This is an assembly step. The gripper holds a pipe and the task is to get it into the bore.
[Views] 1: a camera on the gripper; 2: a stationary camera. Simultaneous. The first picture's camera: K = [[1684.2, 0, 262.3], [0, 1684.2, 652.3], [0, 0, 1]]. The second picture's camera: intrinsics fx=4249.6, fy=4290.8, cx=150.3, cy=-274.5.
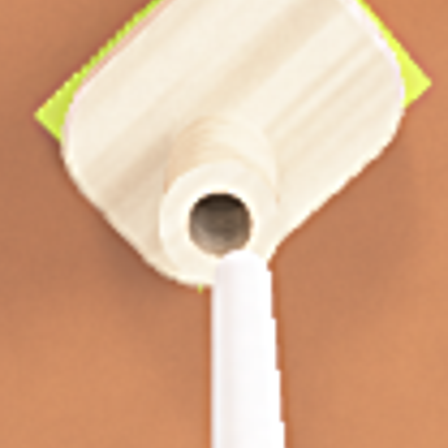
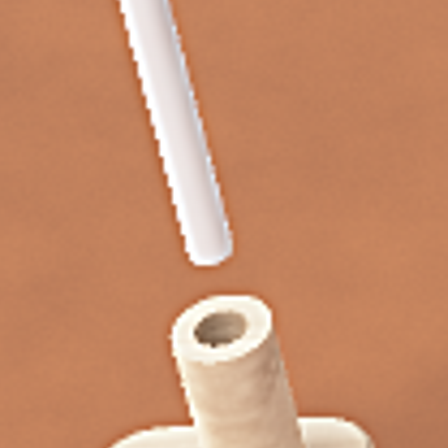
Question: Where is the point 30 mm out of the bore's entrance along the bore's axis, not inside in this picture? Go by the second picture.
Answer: (179, 174)

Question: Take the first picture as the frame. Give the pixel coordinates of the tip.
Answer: (241, 278)

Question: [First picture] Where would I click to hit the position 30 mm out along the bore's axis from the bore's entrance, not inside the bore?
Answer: (216, 295)

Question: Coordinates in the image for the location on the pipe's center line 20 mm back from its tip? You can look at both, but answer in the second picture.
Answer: (183, 146)

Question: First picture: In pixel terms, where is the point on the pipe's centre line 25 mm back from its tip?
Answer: (244, 345)

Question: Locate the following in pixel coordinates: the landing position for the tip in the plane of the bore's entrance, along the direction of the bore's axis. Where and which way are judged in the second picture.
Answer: (227, 309)

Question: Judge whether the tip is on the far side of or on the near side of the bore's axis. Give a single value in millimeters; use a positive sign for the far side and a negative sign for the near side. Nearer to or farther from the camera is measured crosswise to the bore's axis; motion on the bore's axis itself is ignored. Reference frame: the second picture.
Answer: 4.3

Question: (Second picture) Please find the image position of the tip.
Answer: (211, 250)

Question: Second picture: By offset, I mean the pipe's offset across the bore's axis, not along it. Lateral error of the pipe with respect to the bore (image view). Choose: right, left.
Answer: Right

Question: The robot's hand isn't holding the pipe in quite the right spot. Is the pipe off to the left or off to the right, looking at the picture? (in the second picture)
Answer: It's off to the right.

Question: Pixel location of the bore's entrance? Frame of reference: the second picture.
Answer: (221, 328)

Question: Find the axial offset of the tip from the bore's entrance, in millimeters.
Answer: 11.6 mm

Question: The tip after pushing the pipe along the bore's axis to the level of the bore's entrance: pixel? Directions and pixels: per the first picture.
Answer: (241, 251)

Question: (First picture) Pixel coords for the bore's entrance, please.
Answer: (219, 224)

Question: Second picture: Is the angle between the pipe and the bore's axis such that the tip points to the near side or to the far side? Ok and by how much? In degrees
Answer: Near side, 1°

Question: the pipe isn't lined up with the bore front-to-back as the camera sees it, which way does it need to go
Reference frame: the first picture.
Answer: forward, toward the camera

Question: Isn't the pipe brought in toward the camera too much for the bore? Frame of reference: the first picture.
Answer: No

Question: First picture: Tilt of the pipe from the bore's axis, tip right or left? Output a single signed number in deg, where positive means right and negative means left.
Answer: -1
